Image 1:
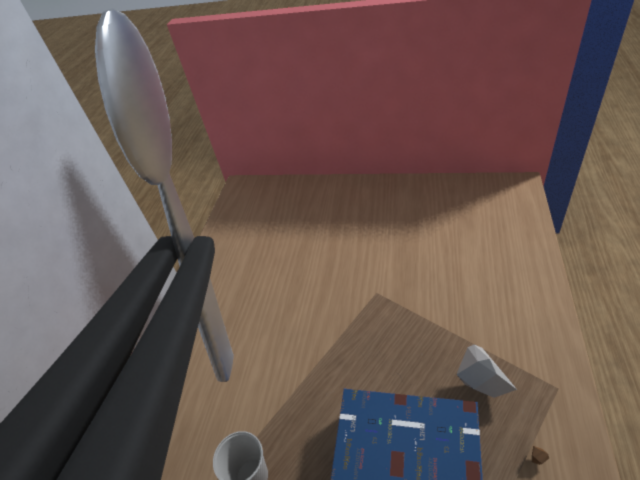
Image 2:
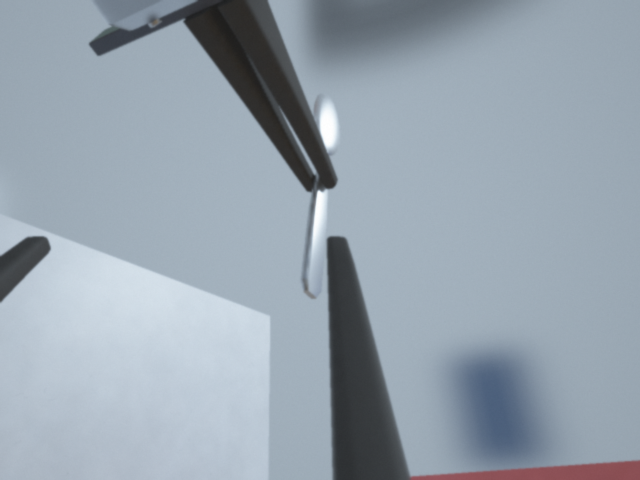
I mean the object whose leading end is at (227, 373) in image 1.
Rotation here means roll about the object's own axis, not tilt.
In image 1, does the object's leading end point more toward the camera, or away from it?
away
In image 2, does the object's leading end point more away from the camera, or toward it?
toward
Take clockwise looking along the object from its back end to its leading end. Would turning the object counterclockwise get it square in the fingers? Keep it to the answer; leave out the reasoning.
yes
